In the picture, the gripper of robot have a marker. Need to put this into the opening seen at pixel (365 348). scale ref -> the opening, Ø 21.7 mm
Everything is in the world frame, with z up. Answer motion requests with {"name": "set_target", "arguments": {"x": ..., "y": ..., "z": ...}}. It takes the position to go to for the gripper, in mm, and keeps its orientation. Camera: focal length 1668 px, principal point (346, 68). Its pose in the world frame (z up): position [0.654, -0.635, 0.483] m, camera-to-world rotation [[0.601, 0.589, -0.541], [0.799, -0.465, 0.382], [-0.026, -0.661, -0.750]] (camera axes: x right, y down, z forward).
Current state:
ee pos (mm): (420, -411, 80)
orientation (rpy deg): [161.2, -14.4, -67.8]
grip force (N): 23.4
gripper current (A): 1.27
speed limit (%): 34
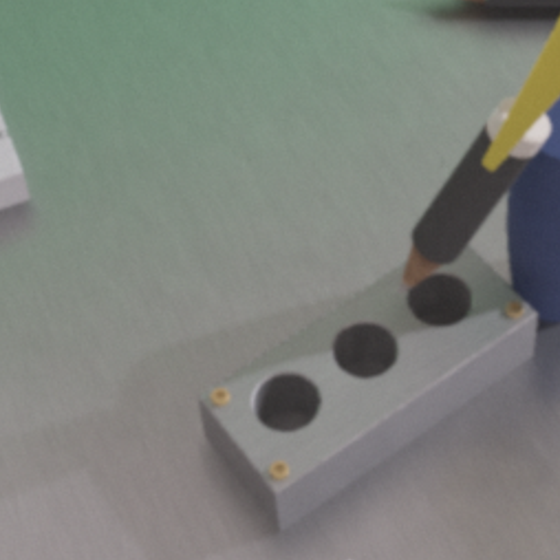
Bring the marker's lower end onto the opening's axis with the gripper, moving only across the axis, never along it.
{"name": "set_target", "arguments": {"x": 429, "y": -433, "z": 80}}
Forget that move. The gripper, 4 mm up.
{"name": "set_target", "arguments": {"x": 420, "y": -411, "z": 84}}
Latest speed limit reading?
34%
